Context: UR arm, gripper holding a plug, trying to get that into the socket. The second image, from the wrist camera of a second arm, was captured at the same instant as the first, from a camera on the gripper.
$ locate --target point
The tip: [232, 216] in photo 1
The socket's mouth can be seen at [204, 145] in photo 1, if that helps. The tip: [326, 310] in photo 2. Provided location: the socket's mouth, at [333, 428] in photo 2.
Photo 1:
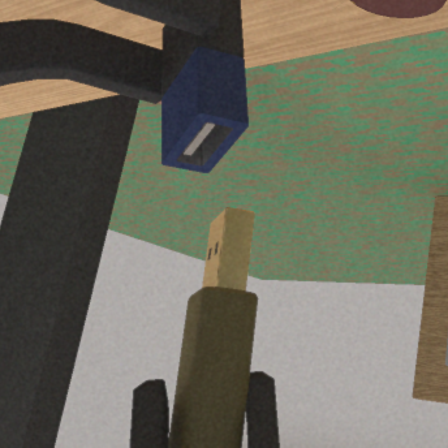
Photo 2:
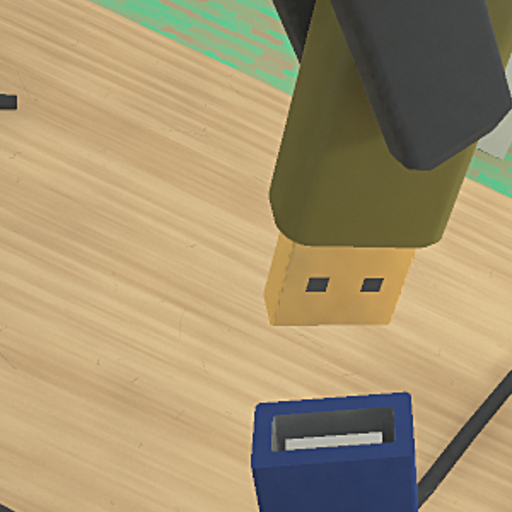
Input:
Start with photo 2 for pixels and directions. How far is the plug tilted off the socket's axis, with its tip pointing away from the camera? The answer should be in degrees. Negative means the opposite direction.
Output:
4

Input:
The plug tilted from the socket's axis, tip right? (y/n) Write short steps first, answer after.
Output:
Tip at [326, 310]
20 mm back along its center line: [377, 149]
If it were straight, that would be at [308, 139]
The difference has a component of 67.2 px right
At about 11.58 px/mm, that's 67.2 / 11.58 = 5.8 mm
Its tail end leans asin(5.8 / 20) = 17° that way, so its tip points left
Answer: No

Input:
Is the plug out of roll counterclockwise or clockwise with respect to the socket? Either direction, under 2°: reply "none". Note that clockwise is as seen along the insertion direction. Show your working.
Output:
Across its tip, its midline runs from [266, 310] to [384, 310]
Matched to the socket, that would run from [265, 301] to [386, 319]
So it's rolled about 12° counterclockwise
Answer: Counterclockwise

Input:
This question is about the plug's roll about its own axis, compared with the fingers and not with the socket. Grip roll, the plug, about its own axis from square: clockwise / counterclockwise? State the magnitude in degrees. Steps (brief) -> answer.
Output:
Across its tip, its midline runs from [266, 310] to [384, 310]
Square in the fingers, that would run from [270, 321] to [379, 299]
So it's rolled about 14° clockwise
Answer: 14° clockwise

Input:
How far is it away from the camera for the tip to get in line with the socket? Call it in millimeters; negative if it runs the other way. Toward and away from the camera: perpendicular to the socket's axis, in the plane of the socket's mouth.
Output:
-4.4

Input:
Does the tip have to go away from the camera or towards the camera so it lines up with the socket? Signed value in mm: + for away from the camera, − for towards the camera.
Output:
-4.4

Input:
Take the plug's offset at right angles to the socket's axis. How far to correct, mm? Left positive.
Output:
0.6 mm
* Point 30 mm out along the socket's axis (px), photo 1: [209, 325]
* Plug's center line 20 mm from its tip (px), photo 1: [215, 350]
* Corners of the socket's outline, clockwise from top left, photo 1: [206, 121], [234, 128], [202, 166], [175, 161]
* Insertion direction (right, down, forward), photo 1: [-0.09, -0.83, 0.56]
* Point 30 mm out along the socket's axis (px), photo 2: [305, 187]
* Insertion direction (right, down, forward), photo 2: [0.00, 0.81, 0.59]
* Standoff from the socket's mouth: 12.0 mm
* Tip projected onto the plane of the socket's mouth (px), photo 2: [336, 395]
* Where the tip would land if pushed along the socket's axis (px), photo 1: [228, 151]
